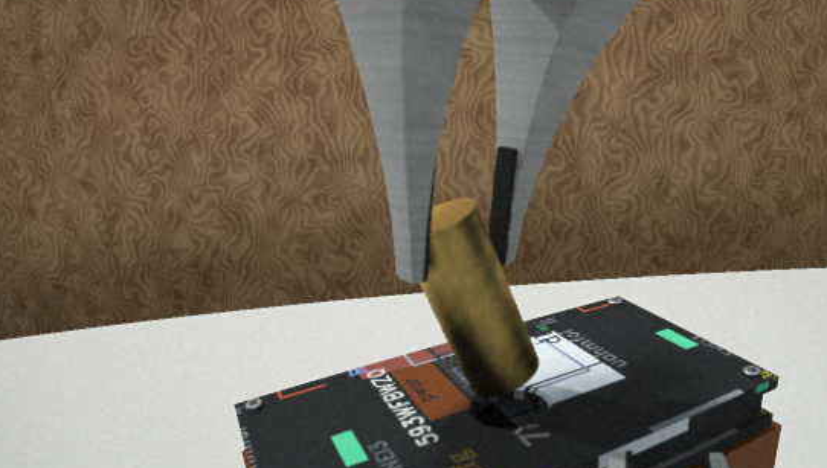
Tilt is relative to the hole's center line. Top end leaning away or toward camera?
toward
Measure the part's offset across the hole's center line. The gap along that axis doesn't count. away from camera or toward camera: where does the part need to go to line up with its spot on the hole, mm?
toward camera, 3.6 mm
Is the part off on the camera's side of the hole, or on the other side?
the other side
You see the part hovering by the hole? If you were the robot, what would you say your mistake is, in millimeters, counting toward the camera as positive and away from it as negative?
-3.6 mm
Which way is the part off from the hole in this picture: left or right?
left
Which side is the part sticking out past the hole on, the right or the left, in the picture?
left
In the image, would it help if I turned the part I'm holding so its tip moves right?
No
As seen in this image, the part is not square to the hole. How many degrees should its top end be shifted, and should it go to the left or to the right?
17 degrees, to the right
